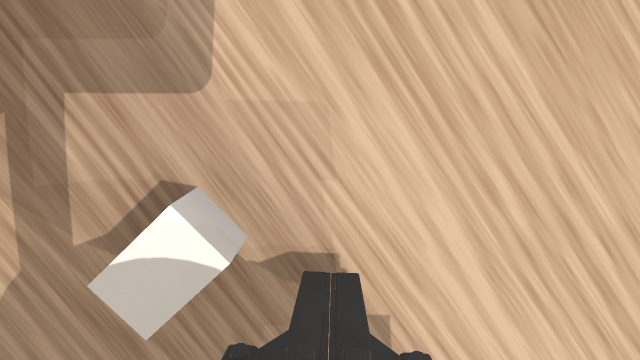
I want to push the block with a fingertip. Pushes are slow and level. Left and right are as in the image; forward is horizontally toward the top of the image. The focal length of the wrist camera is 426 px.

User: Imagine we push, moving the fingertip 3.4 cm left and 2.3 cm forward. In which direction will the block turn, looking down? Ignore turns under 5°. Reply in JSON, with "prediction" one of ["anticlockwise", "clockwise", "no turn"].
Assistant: {"prediction": "anticlockwise"}

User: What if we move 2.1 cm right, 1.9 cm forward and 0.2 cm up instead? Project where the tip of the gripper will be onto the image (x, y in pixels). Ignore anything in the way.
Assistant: [396, 244]

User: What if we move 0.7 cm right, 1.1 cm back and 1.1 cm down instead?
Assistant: [350, 310]
